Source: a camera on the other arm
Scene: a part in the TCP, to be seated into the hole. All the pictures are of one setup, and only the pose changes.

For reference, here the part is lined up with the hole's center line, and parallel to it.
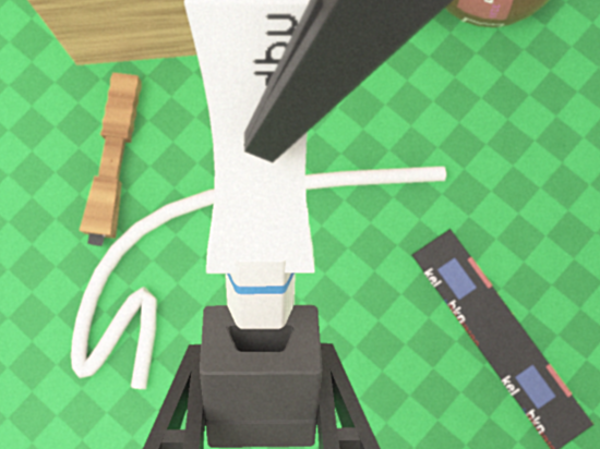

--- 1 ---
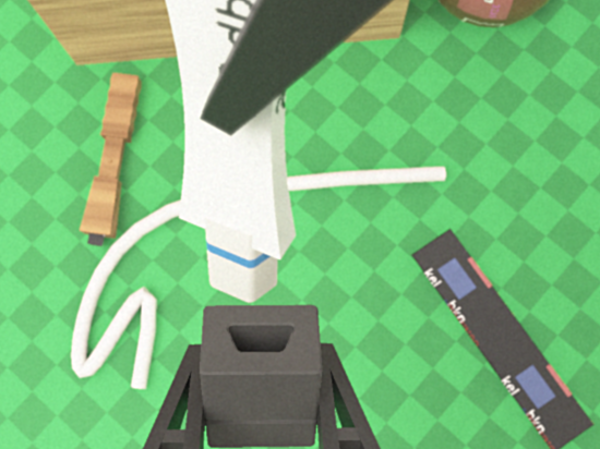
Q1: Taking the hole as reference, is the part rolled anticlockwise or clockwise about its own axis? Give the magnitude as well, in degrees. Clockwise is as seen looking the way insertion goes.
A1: clockwise, 28°
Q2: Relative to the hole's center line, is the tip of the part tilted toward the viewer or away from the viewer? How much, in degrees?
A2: away, 5°
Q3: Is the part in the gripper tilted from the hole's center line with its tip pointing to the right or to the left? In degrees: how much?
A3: 0°
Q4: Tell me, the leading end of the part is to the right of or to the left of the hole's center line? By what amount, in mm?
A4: left, 3.7 mm
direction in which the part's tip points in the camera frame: [-0.03, 0.63, 0.78]

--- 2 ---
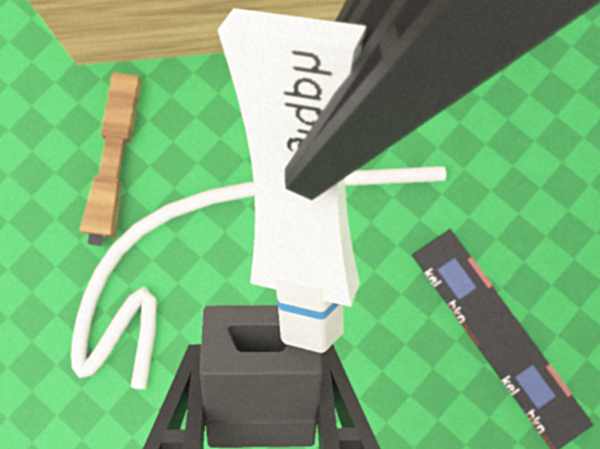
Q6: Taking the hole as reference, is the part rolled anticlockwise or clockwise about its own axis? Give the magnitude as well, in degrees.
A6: clockwise, 21°
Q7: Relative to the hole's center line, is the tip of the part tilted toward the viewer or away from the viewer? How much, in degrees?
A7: 0°
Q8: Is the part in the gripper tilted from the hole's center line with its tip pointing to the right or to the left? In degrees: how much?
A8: right, 4°
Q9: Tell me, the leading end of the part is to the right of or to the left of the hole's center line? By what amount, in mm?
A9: right, 8.4 mm
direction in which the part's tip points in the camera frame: [0.06, 0.70, 0.72]
